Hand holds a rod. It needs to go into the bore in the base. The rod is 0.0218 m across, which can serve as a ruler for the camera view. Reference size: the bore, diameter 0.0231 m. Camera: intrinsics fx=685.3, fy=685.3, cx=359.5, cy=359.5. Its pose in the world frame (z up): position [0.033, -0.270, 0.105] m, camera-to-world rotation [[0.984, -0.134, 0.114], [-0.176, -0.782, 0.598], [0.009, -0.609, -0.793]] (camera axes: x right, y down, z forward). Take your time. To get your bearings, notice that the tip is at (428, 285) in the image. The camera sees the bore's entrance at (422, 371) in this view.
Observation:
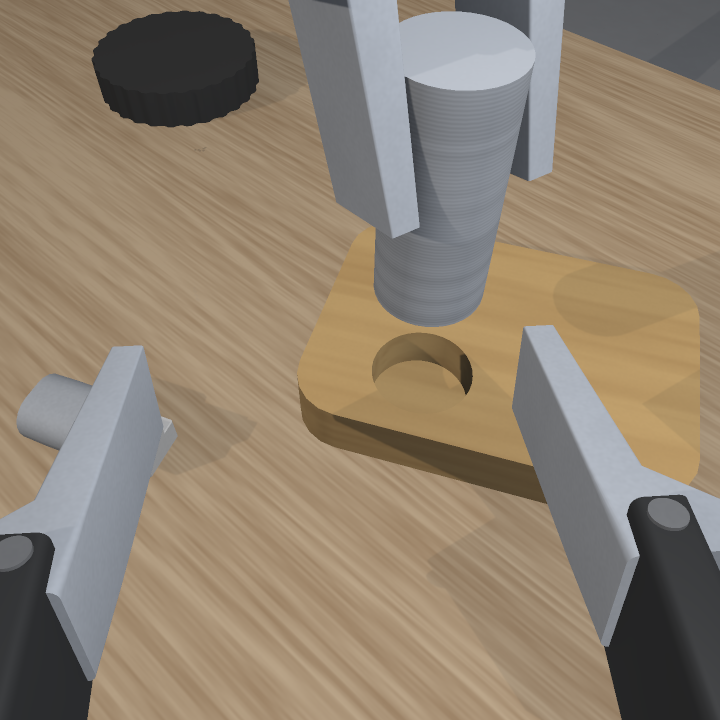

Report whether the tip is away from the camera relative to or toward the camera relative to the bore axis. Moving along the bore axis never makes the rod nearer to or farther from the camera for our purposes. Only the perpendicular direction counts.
away
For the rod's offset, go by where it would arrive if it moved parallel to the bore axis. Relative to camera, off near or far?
Far
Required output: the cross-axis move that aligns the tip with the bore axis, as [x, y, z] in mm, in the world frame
[0.6, -1.5, 0.0]
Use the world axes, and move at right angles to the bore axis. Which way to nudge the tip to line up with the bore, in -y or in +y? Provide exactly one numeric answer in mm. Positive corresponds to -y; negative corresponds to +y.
+1.5
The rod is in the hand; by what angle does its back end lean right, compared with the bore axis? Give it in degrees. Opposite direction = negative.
0
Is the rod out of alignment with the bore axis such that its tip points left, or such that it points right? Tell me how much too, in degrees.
0°
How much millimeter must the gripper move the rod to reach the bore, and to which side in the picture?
1.1 mm to the right
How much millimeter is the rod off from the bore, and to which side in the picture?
1.1 mm to the left
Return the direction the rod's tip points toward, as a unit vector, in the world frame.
[0.00, 0.00, -1.00]
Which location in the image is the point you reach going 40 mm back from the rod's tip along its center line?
(451, 102)
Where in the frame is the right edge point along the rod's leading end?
(483, 291)
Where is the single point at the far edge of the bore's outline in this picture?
(427, 333)
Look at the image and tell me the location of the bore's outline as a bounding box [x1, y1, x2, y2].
[372, 332, 472, 413]
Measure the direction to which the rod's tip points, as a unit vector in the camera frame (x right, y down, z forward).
[-0.01, 0.61, 0.79]
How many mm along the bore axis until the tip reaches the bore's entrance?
26.9 mm
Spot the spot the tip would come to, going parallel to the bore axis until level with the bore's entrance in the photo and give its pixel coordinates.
(418, 366)
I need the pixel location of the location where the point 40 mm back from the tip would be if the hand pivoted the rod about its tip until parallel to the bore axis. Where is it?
(451, 102)
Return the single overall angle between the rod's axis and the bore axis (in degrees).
0°
